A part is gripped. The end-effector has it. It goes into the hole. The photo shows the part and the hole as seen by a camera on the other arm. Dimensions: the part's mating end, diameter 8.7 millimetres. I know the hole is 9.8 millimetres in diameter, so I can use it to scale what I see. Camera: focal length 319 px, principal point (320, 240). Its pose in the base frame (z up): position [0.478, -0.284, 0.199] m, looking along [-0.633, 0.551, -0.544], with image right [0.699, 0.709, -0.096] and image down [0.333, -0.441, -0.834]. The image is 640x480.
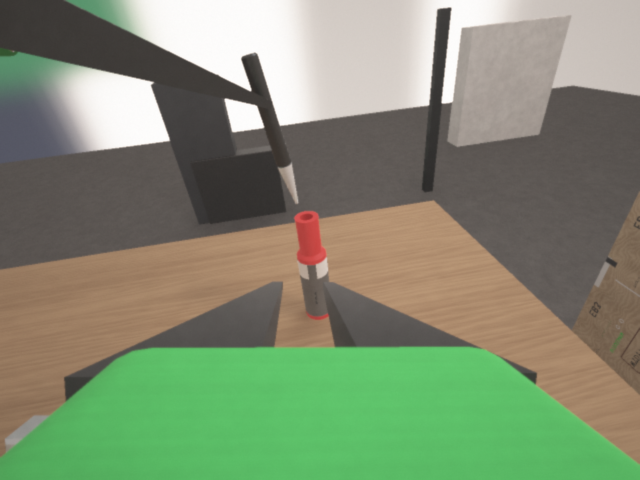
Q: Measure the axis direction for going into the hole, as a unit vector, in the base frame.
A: [0.00, 0.00, -1.00]

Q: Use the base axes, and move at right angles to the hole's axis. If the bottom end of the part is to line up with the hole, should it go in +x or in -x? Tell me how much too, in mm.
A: -x, 3.7 mm

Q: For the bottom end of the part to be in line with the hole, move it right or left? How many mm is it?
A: right, 5.0 mm

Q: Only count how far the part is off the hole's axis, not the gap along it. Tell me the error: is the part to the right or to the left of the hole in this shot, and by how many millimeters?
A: To the left, 5.0 millimeters

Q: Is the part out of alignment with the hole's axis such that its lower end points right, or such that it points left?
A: right

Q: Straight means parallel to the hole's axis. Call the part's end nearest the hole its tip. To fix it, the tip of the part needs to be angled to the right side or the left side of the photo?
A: It needs to be angled to the left side.

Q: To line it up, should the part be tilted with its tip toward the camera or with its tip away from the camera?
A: Tilt it 2° with its tip toward the camera.

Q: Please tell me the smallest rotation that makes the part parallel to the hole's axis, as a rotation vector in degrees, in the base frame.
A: [-8, 3, 0]

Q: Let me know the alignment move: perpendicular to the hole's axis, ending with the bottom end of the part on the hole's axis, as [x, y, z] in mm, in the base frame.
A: [-3.7, 9.2, 0.0]

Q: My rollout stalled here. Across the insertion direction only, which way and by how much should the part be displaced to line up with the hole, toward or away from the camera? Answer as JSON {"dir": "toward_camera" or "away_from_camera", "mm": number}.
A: {"dir": "away_from_camera", "mm": 8.5}

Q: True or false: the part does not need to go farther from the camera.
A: False
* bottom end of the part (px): (296, 203)
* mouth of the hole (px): (306, 216)
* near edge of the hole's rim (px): (306, 220)
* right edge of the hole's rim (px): (313, 215)
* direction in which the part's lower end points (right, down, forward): [0.23, 0.78, 0.58]
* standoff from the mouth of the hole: 15.7 mm
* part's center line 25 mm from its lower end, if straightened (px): (291, 166)
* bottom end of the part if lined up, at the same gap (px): (303, 196)
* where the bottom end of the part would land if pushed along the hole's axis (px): (300, 223)
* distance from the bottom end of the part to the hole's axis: 9.9 mm
